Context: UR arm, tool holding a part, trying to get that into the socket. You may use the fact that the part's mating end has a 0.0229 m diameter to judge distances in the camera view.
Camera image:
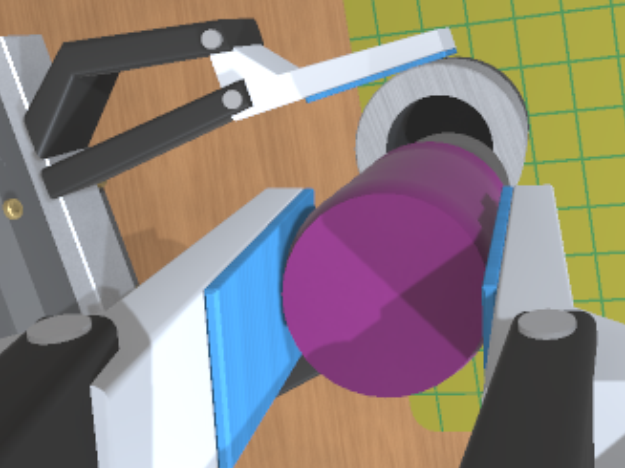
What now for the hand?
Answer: Move the part 5.1 mm left and 4.6 mm up in the image. Then push it straight in.
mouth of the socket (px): [439, 148]
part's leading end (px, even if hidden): [449, 192]
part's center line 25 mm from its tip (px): [431, 222]
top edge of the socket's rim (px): [439, 95]
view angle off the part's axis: 13 deg

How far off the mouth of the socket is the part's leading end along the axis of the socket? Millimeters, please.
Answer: Can't tell exactly from nearly end-on: roughly 14 to 34 mm. A look from the side would settle it.
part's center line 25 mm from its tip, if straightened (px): [432, 222]
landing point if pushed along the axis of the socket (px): [463, 169]
